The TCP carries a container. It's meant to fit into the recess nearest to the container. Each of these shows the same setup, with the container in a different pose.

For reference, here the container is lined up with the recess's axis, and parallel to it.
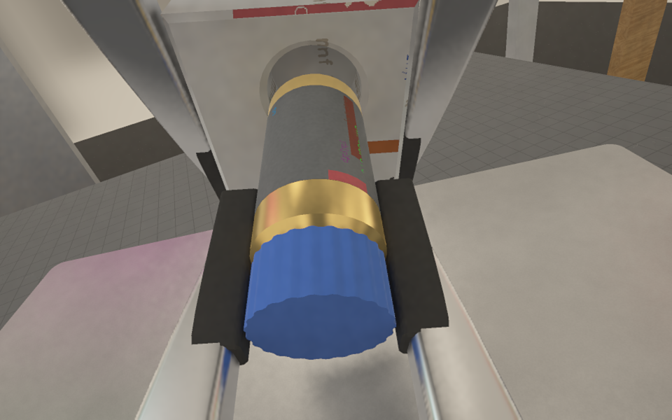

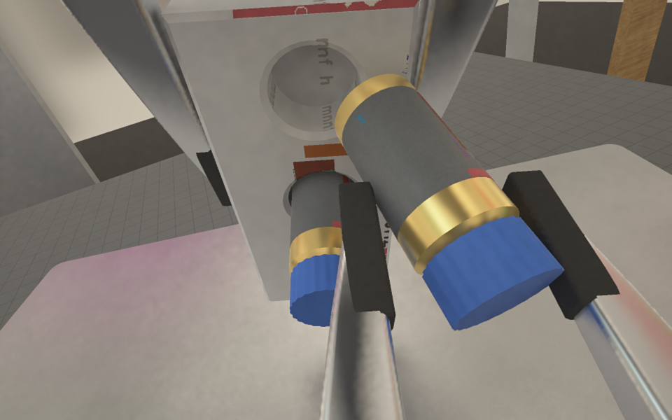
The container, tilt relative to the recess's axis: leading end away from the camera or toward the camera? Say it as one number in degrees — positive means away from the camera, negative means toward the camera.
-9
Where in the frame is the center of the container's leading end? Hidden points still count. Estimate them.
[372, 109]

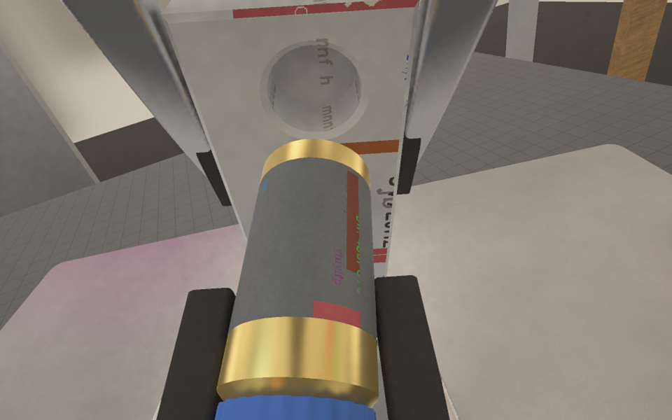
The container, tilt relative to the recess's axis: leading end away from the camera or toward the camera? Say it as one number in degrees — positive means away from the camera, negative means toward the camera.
-5
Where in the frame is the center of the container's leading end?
[317, 173]

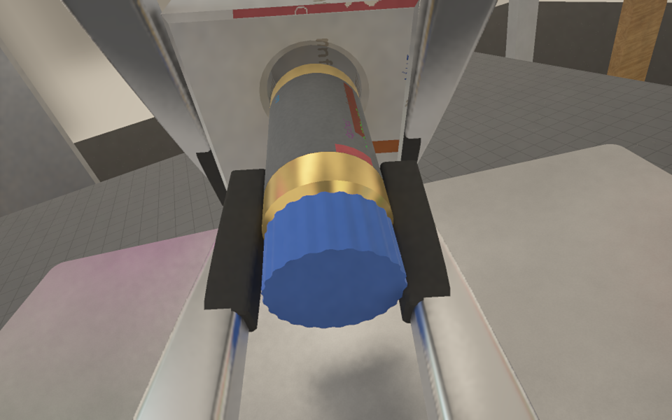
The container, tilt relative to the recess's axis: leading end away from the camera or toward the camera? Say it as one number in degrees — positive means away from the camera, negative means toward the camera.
2
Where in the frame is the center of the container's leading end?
[315, 104]

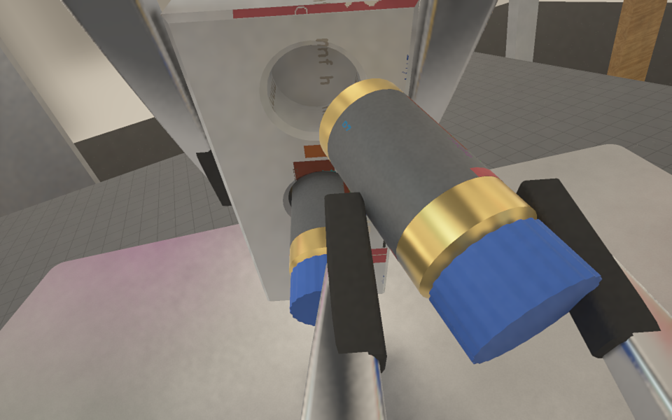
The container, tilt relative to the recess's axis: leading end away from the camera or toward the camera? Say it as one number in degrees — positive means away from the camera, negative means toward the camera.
-2
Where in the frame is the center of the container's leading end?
[359, 120]

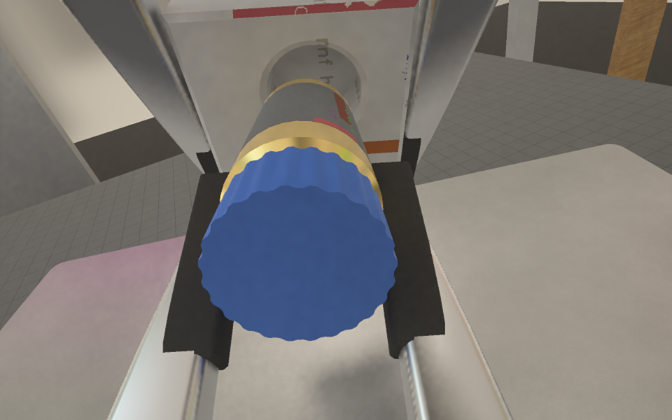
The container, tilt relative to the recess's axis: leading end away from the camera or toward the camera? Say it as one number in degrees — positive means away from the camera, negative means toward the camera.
18
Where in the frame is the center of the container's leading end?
[307, 125]

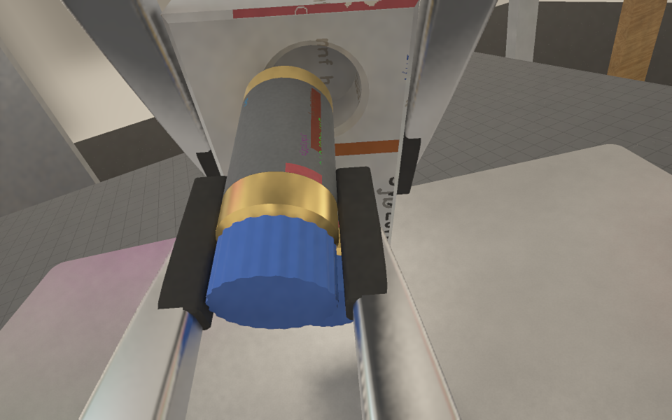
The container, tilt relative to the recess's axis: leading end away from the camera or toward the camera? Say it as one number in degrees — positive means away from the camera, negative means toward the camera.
-4
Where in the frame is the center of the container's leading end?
[289, 102]

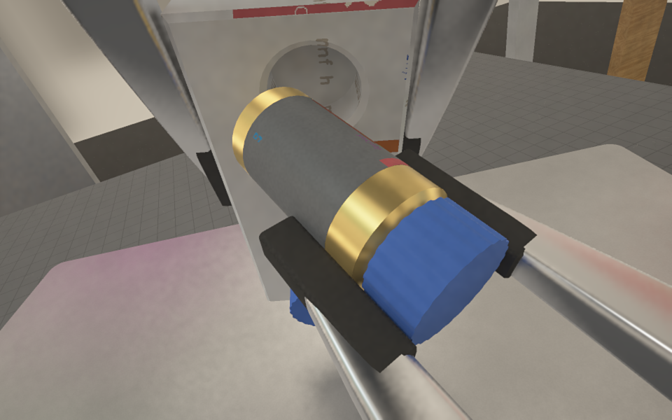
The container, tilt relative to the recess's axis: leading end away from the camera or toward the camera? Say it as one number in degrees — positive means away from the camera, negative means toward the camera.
6
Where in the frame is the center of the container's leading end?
[273, 130]
